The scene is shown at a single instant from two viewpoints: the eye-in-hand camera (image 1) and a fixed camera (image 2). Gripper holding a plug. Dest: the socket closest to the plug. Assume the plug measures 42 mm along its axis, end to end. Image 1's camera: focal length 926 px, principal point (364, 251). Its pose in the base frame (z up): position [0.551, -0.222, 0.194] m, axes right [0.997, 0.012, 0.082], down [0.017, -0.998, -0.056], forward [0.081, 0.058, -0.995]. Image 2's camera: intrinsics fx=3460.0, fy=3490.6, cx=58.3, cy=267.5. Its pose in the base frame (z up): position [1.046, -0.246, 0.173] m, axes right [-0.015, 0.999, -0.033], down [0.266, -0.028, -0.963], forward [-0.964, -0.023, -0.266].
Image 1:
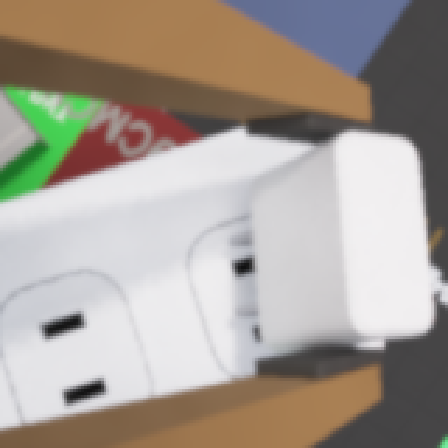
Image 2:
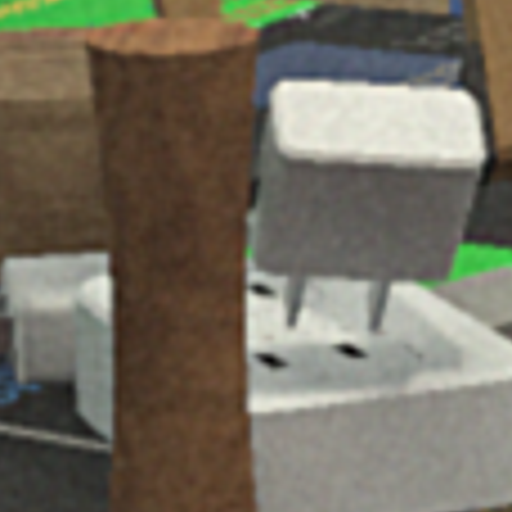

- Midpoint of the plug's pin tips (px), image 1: (245, 277)
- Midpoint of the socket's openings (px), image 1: (263, 296)
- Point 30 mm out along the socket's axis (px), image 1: (259, 294)
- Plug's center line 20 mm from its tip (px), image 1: (306, 258)
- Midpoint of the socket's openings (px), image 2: (310, 355)
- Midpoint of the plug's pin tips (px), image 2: (330, 315)
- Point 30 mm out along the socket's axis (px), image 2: (307, 160)
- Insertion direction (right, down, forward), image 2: [0.03, 0.96, 0.27]
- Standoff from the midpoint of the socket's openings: 5.1 mm
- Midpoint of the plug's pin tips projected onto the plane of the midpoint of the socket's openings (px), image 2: (331, 348)
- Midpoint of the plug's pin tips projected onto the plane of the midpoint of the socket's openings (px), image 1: (246, 278)

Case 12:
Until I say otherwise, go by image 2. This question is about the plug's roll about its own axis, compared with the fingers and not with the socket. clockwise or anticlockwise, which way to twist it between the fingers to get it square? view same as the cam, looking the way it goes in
anticlockwise

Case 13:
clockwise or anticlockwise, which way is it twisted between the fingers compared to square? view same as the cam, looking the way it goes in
clockwise

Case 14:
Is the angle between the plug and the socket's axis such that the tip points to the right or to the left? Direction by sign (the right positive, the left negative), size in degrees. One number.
-10

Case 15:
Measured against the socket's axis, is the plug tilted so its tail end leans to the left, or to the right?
Right

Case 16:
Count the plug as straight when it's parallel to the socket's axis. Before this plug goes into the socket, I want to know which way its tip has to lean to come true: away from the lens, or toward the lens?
Toward the lens

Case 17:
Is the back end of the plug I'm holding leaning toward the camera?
Yes.

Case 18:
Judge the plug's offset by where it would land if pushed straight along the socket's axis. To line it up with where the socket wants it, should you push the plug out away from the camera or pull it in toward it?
Pull in

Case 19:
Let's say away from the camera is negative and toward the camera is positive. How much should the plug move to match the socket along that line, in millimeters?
+3.5 mm

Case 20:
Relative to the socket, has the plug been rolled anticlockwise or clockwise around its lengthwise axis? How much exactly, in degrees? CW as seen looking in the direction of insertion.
16 deg clockwise

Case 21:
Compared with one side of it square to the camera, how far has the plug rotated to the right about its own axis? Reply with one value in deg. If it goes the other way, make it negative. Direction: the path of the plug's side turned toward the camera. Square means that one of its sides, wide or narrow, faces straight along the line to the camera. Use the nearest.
15

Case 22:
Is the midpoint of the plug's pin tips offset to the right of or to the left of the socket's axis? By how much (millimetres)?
3.1 mm right

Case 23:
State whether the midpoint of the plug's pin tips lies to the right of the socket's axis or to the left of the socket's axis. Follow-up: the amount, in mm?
3.1 mm right

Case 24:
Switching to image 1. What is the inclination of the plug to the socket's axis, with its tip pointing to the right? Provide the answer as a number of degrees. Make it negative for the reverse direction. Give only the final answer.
-32

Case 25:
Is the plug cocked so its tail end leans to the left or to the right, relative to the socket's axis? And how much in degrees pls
32 deg right
